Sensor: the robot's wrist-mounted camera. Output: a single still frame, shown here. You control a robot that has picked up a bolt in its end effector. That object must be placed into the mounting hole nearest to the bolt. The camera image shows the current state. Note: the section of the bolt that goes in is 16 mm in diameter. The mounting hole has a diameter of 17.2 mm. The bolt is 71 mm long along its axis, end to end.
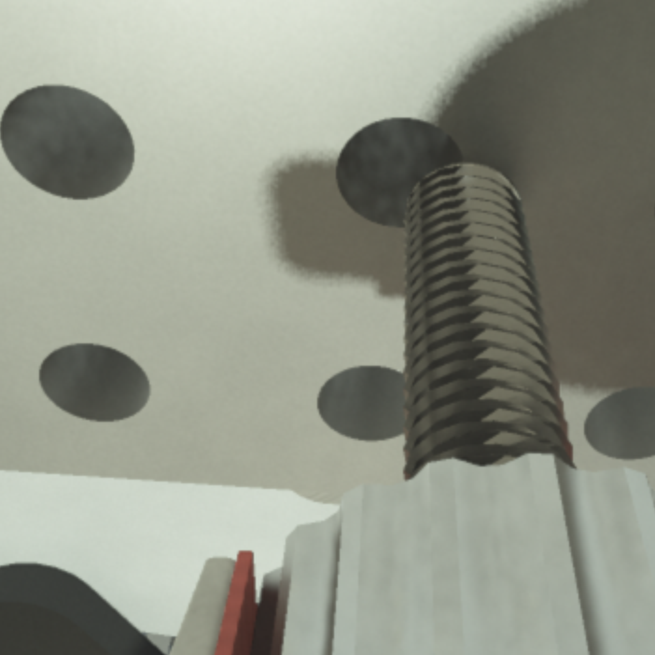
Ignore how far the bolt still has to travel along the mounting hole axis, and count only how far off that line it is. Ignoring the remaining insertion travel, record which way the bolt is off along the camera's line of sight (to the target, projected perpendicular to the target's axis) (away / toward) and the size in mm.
Away, 5.4 mm
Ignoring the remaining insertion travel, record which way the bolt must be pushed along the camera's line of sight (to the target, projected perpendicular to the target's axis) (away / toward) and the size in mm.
Toward, 5.4 mm
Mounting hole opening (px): (400, 174)
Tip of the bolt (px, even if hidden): (463, 209)
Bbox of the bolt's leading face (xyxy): [409, 163, 516, 252]
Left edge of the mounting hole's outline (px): (336, 178)
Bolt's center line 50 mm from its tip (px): (495, 541)
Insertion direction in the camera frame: [0.00, -0.54, 0.84]
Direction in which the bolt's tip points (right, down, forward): [0.01, -0.54, 0.84]
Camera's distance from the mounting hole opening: 11.4 cm
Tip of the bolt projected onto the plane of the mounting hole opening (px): (462, 204)
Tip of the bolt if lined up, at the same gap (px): (400, 179)
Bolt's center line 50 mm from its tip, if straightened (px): (501, 540)
